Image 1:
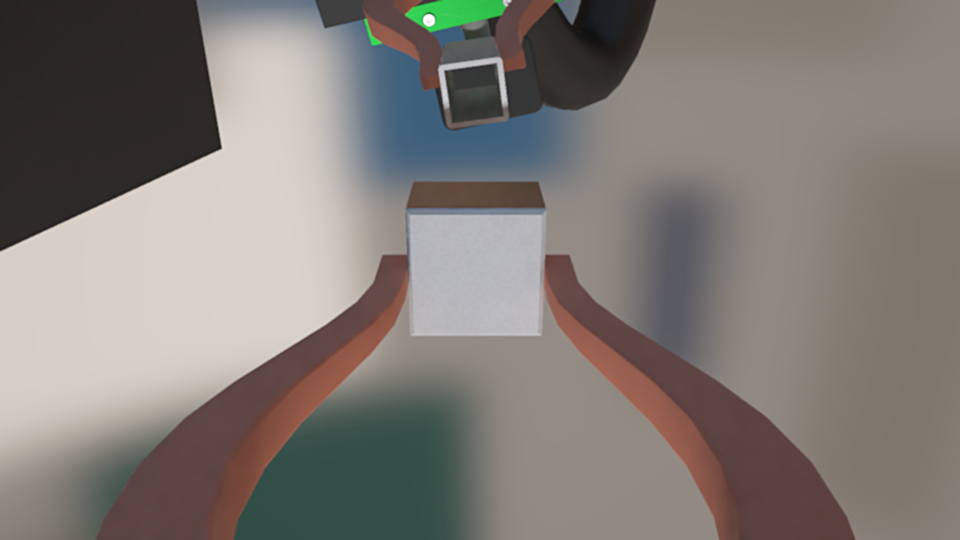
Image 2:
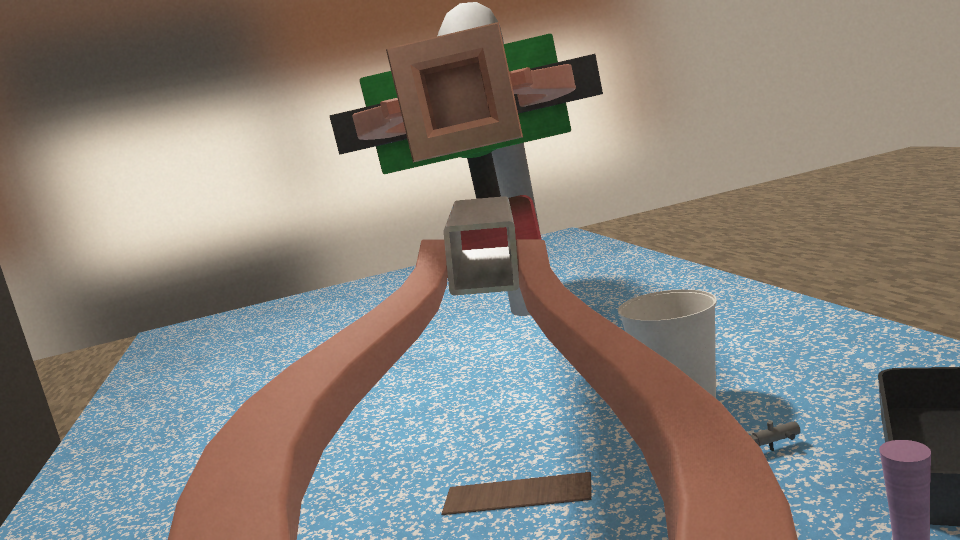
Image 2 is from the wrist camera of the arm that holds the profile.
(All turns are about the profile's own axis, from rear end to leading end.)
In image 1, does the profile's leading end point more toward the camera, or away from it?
Toward
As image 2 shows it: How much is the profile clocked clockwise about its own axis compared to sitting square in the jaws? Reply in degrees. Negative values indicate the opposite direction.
-5
